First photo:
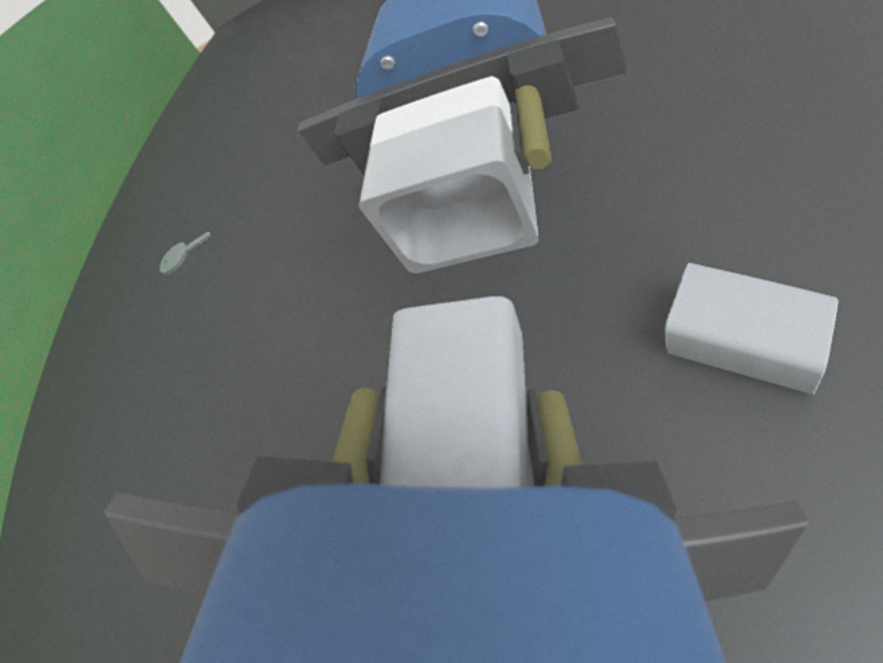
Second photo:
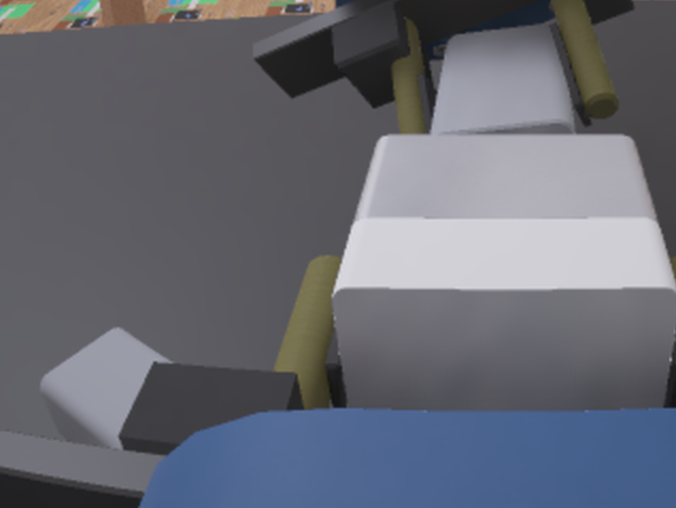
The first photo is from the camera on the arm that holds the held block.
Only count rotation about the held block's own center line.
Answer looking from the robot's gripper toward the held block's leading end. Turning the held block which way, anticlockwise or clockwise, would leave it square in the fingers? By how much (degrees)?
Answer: 14.9 deg clockwise

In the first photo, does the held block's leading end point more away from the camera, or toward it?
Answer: away

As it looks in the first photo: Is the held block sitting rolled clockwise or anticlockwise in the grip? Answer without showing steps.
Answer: anticlockwise

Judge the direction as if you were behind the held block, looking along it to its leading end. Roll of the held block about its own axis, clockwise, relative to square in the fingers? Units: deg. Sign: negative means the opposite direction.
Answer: -14.9
